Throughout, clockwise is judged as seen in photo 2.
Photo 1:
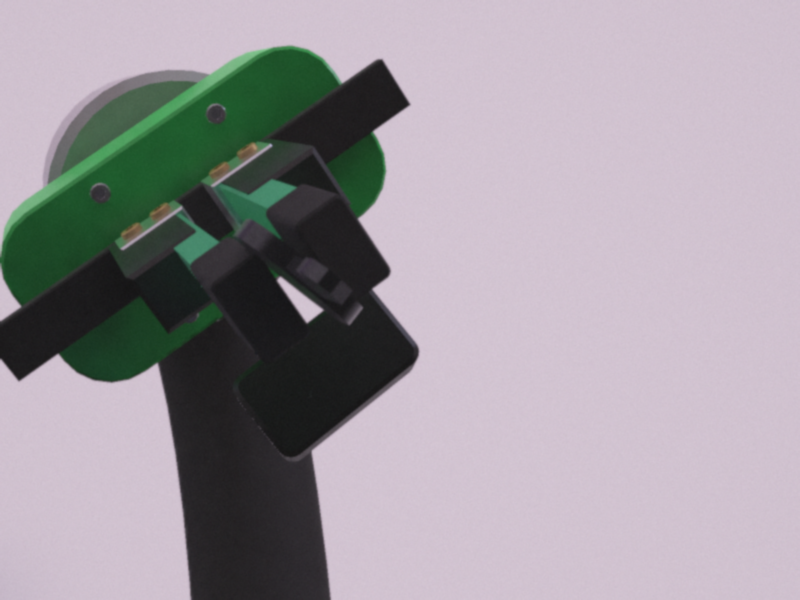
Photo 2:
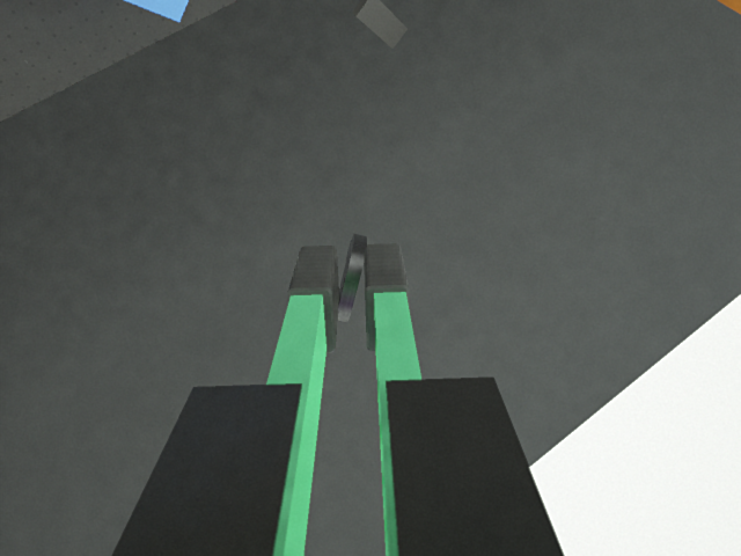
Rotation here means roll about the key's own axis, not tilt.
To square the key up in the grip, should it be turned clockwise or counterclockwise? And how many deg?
Counterclockwise, 16.1 degrees
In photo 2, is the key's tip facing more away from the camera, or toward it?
Away
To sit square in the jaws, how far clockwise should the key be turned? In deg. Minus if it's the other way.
-16.1
